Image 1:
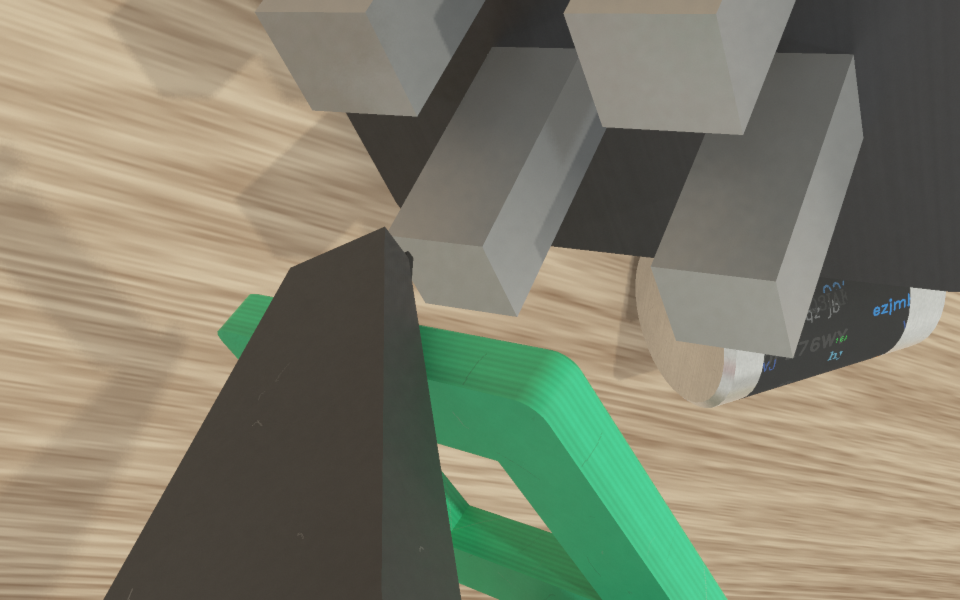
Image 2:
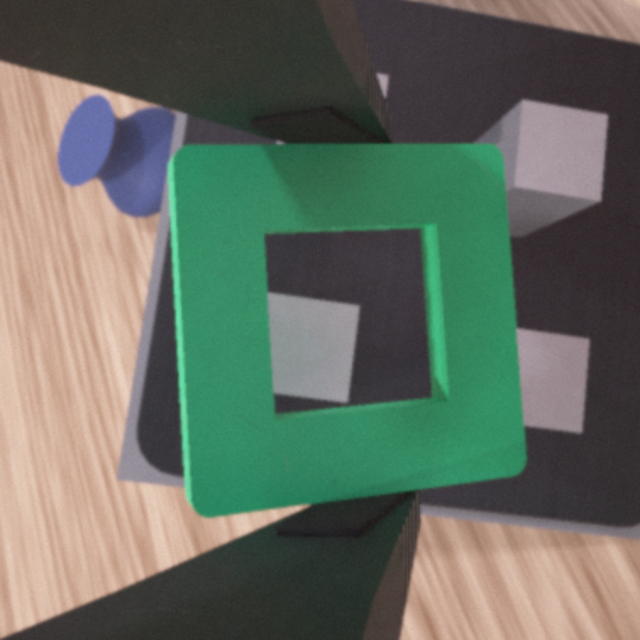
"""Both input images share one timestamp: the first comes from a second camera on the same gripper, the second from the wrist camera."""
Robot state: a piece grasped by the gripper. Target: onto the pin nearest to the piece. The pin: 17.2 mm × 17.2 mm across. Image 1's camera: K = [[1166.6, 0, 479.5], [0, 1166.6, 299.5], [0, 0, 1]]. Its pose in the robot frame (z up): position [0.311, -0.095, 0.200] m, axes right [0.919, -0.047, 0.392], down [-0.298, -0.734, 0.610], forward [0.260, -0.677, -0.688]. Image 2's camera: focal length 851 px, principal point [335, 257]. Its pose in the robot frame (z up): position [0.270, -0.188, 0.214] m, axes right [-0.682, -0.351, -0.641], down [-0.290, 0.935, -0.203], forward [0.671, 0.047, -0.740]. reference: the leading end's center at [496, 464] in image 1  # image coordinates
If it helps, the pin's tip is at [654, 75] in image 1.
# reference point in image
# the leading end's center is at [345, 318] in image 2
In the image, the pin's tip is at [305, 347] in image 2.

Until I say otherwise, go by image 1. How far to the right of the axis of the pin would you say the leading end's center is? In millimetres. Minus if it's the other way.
2
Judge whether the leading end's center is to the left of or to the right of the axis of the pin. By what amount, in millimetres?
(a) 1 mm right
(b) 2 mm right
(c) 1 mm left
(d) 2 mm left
b
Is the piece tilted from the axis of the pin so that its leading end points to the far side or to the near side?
Near side
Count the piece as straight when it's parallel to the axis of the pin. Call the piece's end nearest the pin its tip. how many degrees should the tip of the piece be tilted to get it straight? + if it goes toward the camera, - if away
-3°
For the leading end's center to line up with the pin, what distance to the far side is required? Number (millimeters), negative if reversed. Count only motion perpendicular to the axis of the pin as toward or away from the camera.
-1
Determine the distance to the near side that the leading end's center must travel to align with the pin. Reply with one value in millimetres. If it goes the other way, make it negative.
1
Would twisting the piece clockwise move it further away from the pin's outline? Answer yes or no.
No
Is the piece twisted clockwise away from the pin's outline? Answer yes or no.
No
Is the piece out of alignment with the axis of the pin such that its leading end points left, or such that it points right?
Right
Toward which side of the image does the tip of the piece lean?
Right
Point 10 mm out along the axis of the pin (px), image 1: [624, 140]
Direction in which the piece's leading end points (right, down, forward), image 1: [0.54, -0.73, 0.43]
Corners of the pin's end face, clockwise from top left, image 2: [264, 292], [359, 305], [347, 402], [250, 389]
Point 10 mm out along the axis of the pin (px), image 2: [312, 345]
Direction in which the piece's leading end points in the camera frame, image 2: [-0.30, 0.07, 0.95]
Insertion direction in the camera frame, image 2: [-0.15, 0.14, 0.98]
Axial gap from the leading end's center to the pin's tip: 49 mm
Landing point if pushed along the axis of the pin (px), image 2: [301, 337]
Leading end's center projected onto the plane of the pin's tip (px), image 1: [665, 86]
